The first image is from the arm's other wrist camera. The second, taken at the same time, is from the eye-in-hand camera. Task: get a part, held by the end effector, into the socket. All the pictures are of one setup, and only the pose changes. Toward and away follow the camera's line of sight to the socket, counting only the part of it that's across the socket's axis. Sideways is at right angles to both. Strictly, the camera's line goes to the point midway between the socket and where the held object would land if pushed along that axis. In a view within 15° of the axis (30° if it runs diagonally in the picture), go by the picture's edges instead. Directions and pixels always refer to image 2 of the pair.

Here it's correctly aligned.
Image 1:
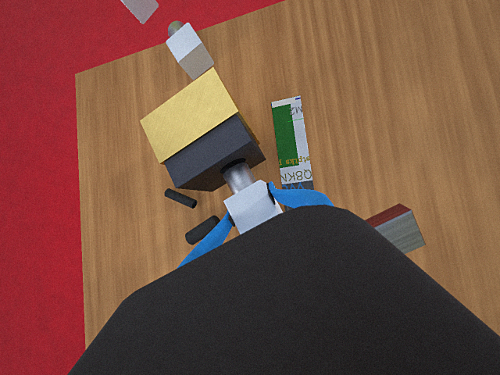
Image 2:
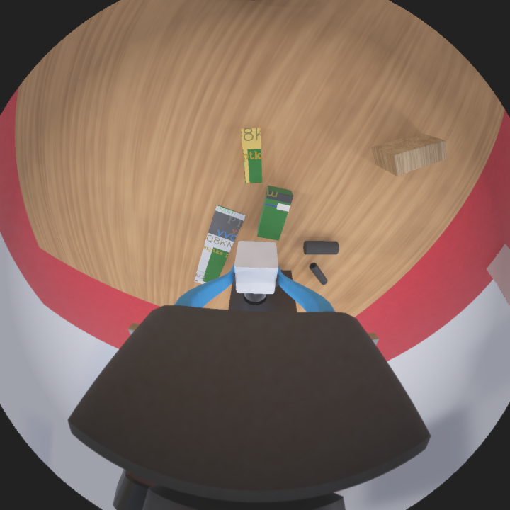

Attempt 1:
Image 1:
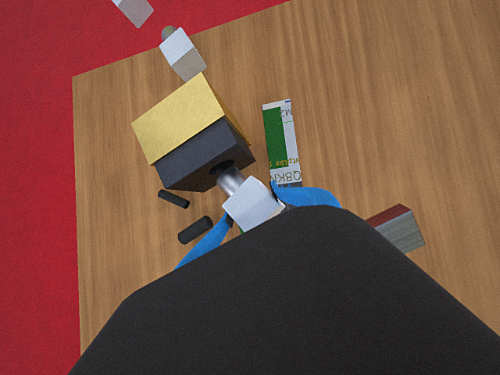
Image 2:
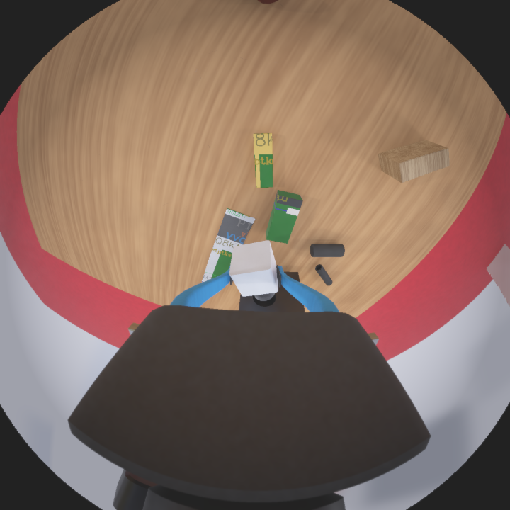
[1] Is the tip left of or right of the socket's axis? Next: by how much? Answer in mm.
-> 0 mm

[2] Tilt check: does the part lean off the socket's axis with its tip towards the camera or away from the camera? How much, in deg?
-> 6 degrees away
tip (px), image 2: (264, 291)
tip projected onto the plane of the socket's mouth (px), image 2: (264, 296)
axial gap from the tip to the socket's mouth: 9 mm

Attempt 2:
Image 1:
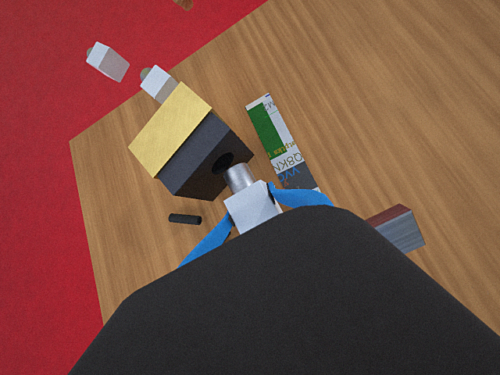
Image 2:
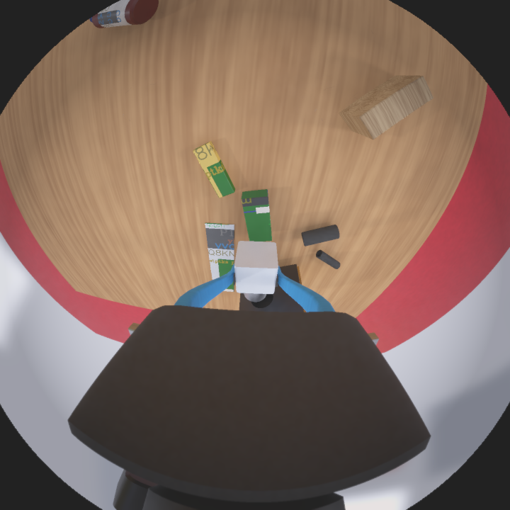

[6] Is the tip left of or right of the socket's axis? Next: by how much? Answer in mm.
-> 4 mm left
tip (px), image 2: (255, 293)
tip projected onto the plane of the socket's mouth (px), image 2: (258, 299)
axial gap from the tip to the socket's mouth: 13 mm
